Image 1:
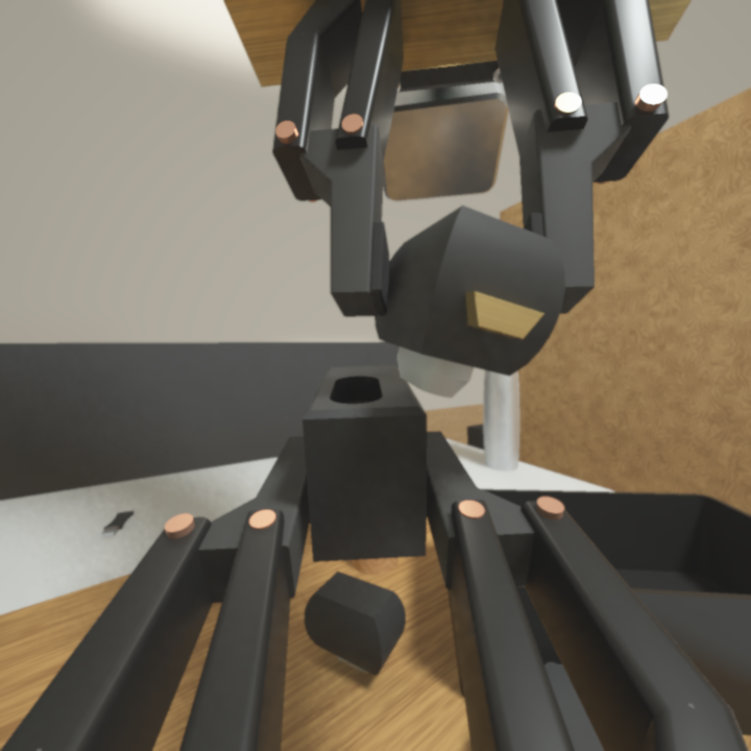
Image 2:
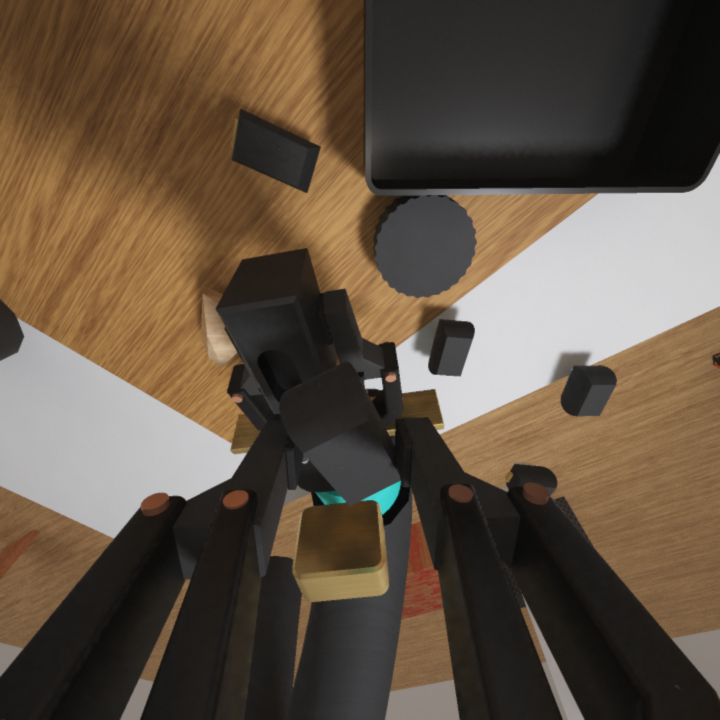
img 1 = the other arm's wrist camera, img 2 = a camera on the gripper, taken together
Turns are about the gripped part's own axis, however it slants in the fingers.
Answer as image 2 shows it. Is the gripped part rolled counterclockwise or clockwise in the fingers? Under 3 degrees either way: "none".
Counterclockwise
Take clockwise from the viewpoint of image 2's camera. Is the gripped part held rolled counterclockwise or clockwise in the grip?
Counterclockwise
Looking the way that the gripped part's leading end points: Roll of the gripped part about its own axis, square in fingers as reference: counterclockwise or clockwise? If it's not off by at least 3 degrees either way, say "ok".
Counterclockwise
